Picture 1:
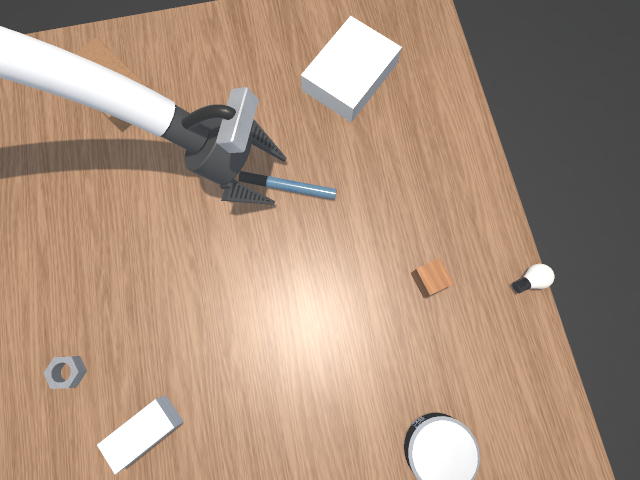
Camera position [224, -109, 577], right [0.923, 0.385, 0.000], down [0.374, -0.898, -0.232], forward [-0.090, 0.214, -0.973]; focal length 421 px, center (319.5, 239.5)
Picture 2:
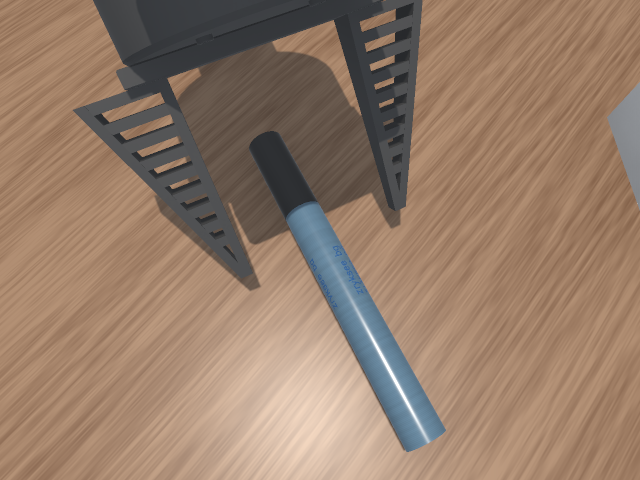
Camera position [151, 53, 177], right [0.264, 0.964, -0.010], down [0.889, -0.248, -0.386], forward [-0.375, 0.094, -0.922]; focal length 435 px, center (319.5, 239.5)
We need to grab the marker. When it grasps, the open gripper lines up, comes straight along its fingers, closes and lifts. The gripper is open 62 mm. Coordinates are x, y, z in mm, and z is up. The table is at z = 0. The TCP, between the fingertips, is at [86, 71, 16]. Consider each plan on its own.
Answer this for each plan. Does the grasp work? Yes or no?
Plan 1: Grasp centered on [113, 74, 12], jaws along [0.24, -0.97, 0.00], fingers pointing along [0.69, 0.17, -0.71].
Yes
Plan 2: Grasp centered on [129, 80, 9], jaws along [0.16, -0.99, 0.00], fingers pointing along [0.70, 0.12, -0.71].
Yes
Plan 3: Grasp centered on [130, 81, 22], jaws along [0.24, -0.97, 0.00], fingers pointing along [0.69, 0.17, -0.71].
No
